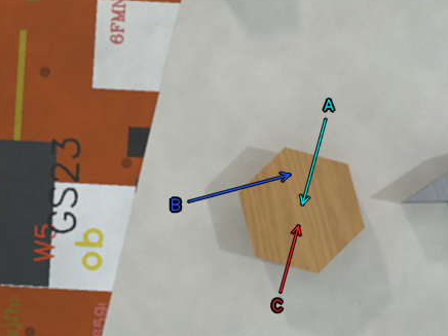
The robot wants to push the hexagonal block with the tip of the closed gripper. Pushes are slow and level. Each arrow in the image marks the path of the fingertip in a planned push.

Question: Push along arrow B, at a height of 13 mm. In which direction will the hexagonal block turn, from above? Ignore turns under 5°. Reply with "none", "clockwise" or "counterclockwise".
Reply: clockwise
